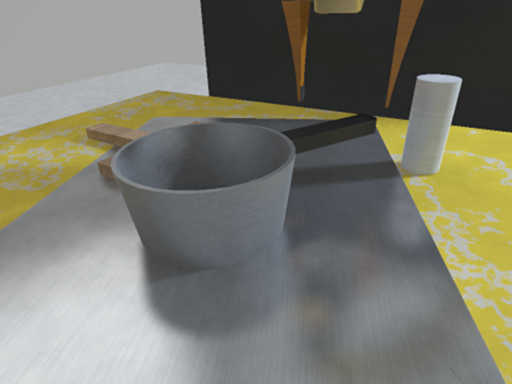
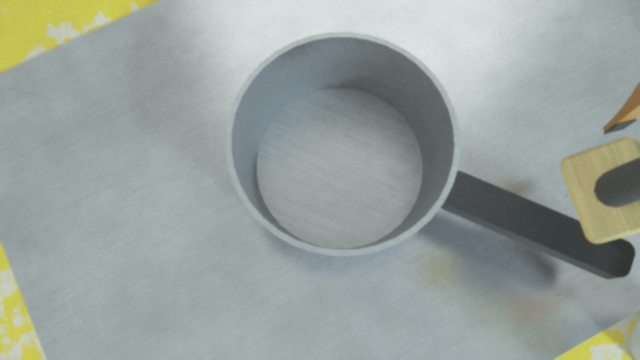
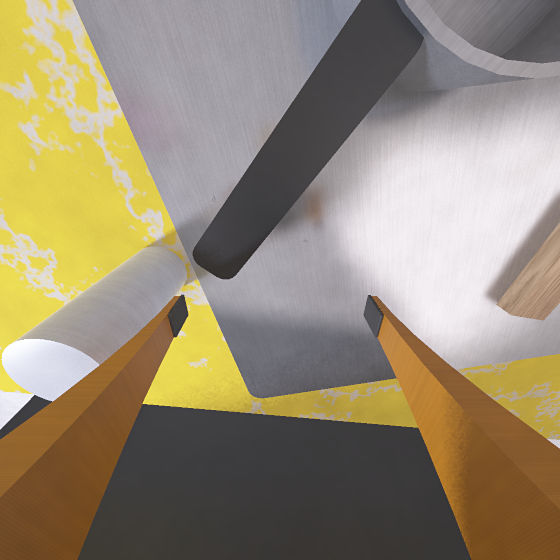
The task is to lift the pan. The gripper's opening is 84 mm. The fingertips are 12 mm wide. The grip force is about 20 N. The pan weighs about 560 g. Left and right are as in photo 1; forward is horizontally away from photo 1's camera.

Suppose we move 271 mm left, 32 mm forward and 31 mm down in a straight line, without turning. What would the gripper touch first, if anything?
Nothing
